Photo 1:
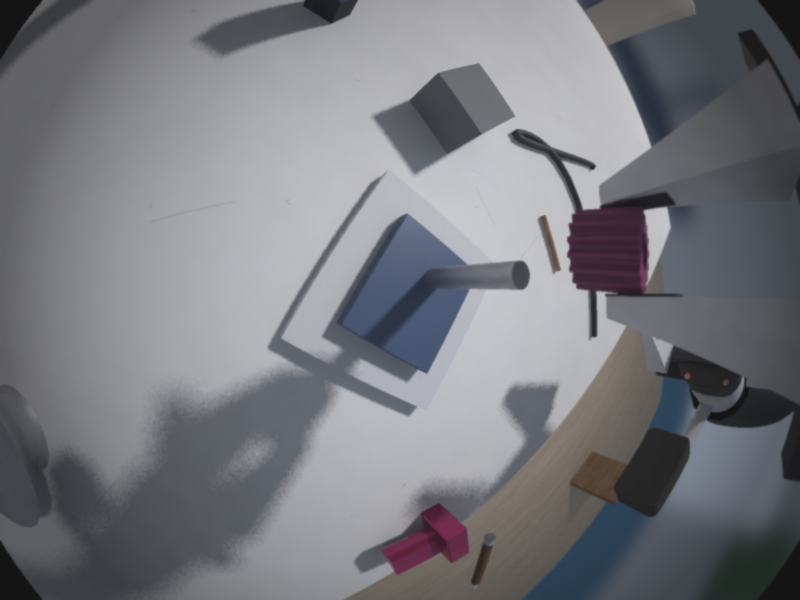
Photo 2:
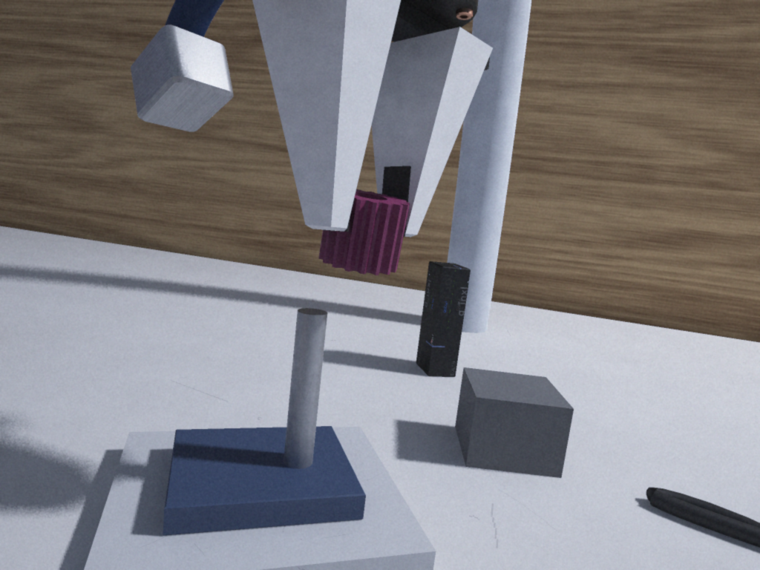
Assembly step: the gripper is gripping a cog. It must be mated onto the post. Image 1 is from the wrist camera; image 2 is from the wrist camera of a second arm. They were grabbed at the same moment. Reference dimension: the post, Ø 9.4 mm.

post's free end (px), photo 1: (521, 275)
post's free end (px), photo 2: (312, 311)
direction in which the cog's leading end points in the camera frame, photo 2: [-0.18, 0.94, 0.28]
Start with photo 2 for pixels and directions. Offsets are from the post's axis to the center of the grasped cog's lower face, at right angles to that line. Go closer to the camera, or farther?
Farther.
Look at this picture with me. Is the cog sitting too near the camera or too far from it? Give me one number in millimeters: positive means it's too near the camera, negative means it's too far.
+1.3 mm
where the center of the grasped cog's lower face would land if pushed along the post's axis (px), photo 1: (538, 253)
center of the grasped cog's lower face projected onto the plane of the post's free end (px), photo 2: (352, 316)
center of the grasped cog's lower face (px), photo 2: (358, 262)
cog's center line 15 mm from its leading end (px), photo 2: (366, 214)
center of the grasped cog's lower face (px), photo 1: (581, 250)
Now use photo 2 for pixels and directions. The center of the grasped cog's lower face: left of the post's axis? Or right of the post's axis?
right
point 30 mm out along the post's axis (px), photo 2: (321, 215)
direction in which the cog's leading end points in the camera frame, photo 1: [-0.57, -0.09, 0.82]
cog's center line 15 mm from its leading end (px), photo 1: (626, 250)
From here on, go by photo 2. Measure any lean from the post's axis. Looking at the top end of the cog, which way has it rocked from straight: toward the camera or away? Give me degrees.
Toward the camera, 7.6°
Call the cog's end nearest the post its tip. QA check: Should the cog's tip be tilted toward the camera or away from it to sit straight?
The tip should be tilted 7.6° toward the camera.
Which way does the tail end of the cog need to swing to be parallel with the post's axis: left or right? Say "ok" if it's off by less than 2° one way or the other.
left
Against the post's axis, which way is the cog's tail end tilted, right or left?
right
